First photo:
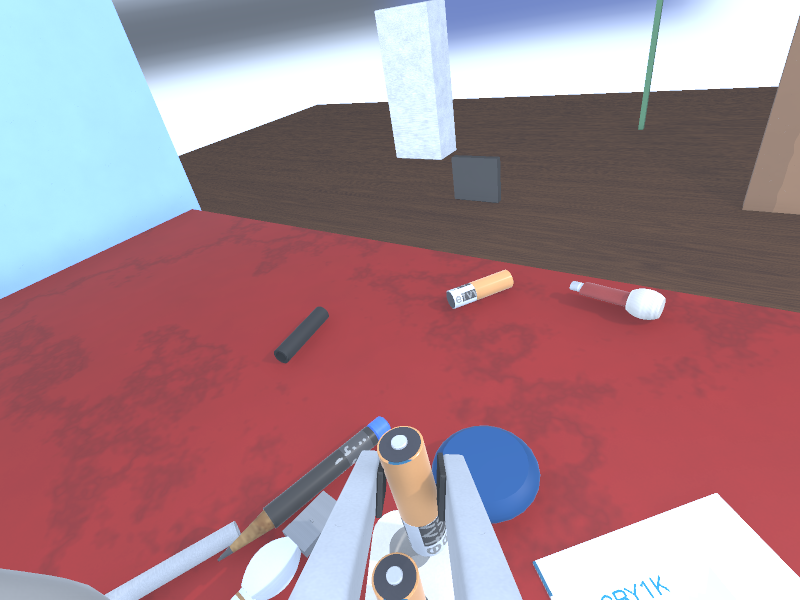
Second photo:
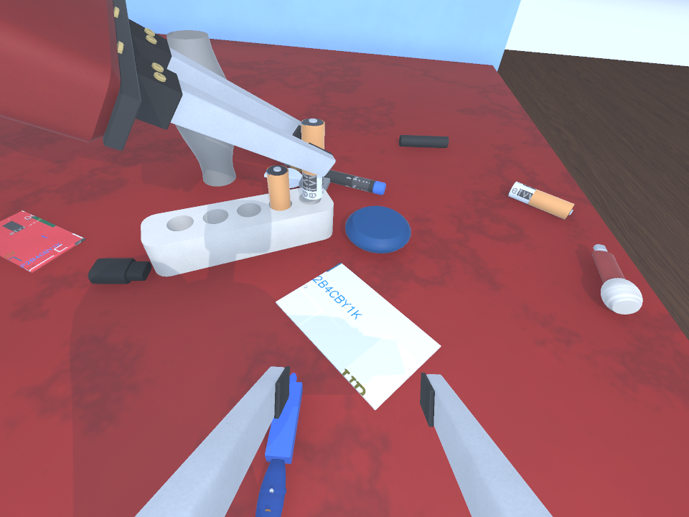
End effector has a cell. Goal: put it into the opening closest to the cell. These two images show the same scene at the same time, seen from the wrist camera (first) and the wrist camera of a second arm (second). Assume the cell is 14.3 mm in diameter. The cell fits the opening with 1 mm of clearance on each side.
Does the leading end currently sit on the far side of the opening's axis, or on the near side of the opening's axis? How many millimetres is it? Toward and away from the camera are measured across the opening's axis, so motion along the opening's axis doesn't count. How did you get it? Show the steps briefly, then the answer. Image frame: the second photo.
The second photo: leading end at (312, 194), opening at (310, 198)
The first photo: leading end at (429, 536), opening at (410, 546)
Let g be the gap along the axis, d the offset away from the second photo's camera, and s the offset to the right in the second photo
s ≈ 2.0 mm
In the second photo it looks 2.2 mm out along the axis: 0.82 g + 0.57 d = 2.2
In the first photo it looks 7.2 mm across the axis (right is positive): -0.8 d + 0.6 s = 7.2
Solving: g = 7.9 mm, d = -7.5 mm
So: Near side, 7.5 mm
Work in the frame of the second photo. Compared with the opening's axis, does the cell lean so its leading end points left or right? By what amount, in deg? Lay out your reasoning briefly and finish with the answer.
Leading end at (312, 194)
50 mm back along its center line: (313, 121)
If it were straight, that would be at (312, 124)
The difference has a component of 1.0 px right
At about 1.68 px/mm, that's 1.0 / 1.68 = 0.6 mm
Its top leans asin(0.6 / 50) = 1° that way, so its leading end points left
So: Left, 1°
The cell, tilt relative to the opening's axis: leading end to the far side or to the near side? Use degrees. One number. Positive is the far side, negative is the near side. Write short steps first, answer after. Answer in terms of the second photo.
Leading end at (312, 194)
50 mm back along its center line: (313, 121)
If it were straight, that would be at (312, 124)
The difference has a component of 2.6 px to the far side
At about 0.7 px/mm, that's 2.6 / 0.7 = 3.7 mm
Its top leans asin(3.7 / 50) = 4° that way, so its leading end points to the near side
So: -4
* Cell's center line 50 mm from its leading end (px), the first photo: (399, 443)
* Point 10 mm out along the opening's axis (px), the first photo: (407, 532)
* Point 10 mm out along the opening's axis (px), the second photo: (309, 186)
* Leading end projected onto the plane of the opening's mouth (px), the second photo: (312, 204)
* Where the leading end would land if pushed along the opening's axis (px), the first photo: (431, 547)
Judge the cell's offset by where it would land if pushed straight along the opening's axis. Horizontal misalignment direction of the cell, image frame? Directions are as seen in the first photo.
right
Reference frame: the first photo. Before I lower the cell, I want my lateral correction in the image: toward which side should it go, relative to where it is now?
The left.
